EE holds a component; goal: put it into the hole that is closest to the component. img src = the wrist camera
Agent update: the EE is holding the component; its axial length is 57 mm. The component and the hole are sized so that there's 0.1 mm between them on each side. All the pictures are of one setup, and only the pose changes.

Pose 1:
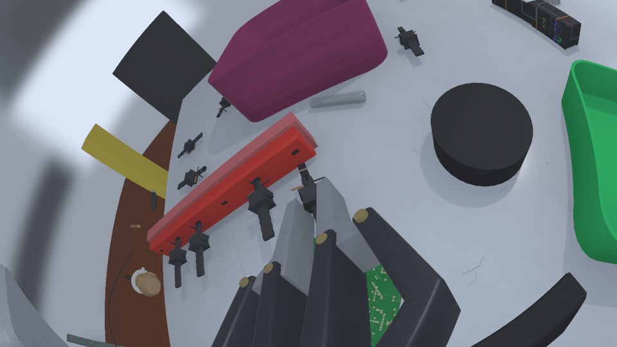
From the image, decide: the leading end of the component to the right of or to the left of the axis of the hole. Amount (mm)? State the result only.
right, 1 mm
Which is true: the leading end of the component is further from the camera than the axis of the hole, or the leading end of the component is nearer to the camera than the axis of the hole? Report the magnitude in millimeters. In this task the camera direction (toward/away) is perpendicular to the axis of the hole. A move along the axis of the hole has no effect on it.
further, 2 mm
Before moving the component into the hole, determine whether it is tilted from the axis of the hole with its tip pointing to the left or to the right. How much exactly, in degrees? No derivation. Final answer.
0 degrees
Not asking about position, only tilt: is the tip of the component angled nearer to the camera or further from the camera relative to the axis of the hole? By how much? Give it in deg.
0 degrees
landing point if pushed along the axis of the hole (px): [296, 153]

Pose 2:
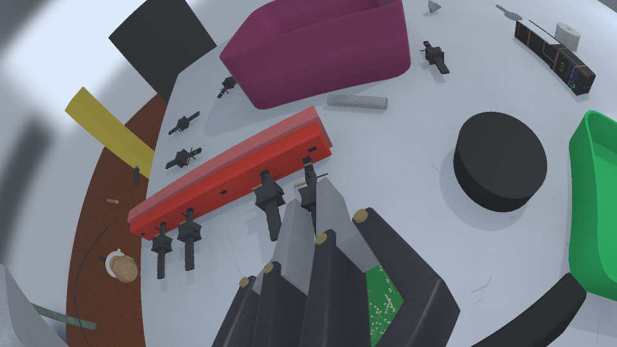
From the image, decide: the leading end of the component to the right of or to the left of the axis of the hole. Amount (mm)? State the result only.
left, 5 mm
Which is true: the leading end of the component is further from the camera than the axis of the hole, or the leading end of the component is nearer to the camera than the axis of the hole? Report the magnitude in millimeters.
further, 2 mm
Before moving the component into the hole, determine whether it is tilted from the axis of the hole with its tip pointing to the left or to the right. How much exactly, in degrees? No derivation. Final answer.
right, 6 degrees
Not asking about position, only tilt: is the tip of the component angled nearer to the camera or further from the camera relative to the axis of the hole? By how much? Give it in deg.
nearer, 6 degrees
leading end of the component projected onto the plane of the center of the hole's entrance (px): [305, 154]

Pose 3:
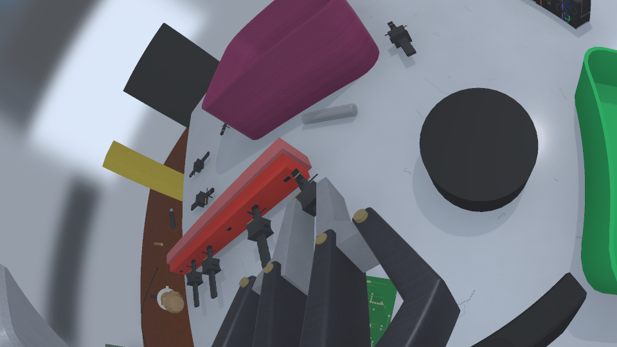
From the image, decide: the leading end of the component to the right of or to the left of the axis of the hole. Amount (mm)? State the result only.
right, 7 mm
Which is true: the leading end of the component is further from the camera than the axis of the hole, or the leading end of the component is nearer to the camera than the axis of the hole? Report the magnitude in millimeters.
nearer, 6 mm
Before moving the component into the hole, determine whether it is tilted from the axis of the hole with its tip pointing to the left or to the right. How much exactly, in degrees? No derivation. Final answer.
left, 10 degrees
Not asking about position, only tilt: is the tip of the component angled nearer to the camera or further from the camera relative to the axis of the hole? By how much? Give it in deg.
further, 6 degrees
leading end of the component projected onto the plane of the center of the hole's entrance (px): [294, 170]

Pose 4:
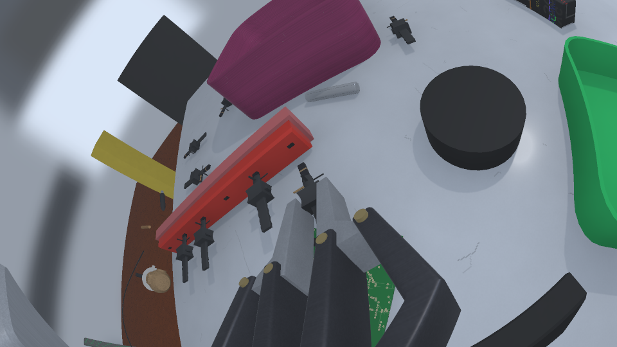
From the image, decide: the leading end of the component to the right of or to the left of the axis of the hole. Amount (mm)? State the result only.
right, 2 mm
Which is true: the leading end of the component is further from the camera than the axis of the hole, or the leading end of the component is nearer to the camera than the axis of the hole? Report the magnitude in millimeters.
further, 3 mm
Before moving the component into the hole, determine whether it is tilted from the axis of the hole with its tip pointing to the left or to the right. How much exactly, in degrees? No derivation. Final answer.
0 degrees
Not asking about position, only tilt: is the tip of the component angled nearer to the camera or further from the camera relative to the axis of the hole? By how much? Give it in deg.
0 degrees
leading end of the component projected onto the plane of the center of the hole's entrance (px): [294, 147]

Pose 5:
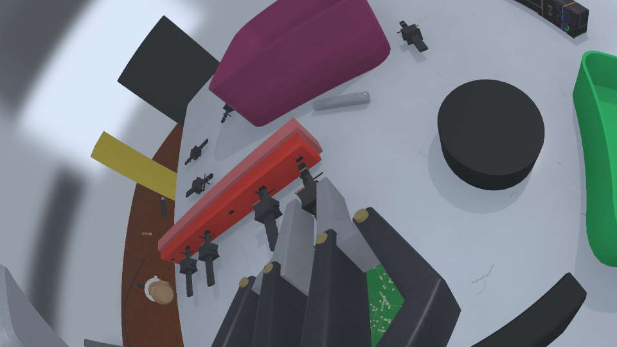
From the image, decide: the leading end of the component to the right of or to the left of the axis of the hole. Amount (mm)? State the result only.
0 mm
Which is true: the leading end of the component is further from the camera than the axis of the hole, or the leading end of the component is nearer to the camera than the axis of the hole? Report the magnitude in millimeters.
0 mm
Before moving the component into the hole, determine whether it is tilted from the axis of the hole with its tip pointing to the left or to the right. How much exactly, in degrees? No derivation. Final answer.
0 degrees
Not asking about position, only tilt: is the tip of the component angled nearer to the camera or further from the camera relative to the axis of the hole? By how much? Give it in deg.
0 degrees
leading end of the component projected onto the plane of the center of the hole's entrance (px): [299, 159]

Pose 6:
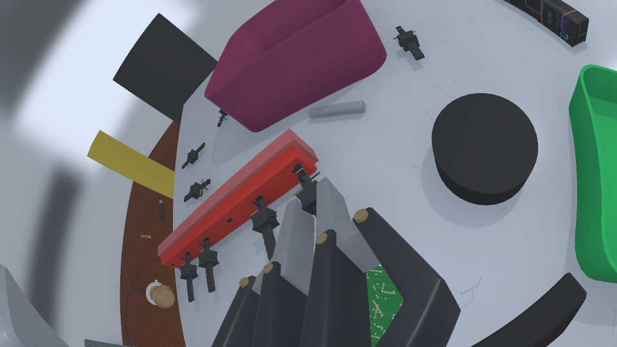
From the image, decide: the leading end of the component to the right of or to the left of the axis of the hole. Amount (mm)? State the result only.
right, 2 mm
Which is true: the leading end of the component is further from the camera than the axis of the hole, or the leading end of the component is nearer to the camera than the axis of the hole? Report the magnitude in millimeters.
nearer, 7 mm
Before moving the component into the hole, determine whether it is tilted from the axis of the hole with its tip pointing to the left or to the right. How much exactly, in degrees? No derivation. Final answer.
left, 4 degrees
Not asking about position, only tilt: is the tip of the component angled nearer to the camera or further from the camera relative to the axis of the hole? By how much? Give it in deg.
0 degrees
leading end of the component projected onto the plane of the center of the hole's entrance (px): [296, 162]

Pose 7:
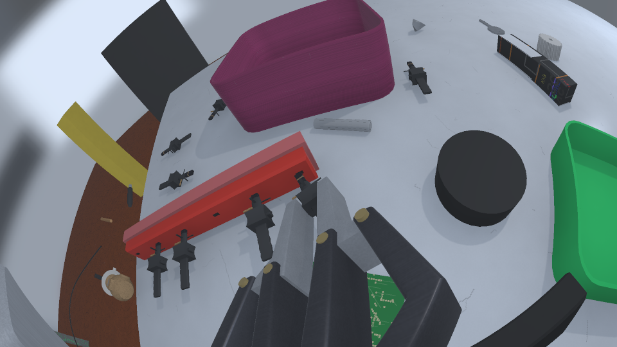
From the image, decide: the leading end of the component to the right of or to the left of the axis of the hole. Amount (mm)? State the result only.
left, 1 mm
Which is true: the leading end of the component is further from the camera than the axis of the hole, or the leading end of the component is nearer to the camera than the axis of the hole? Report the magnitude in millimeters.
0 mm
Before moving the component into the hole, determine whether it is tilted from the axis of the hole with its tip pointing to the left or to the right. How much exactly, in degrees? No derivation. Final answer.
left, 8 degrees
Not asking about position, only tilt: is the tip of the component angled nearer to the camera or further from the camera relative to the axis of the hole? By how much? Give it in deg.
further, 12 degrees
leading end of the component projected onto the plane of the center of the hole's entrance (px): [297, 174]

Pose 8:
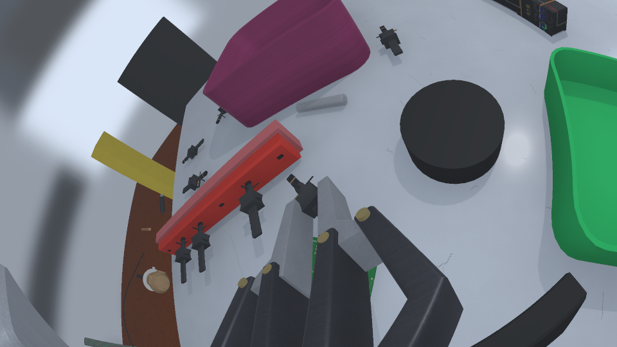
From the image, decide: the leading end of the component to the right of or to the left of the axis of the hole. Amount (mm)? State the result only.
right, 2 mm
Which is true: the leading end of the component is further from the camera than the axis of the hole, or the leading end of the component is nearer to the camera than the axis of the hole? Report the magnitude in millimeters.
nearer, 3 mm
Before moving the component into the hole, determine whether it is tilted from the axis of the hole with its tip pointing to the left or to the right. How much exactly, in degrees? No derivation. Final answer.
left, 16 degrees
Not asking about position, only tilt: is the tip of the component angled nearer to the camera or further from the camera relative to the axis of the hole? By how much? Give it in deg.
further, 11 degrees
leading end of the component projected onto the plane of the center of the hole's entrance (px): [282, 153]
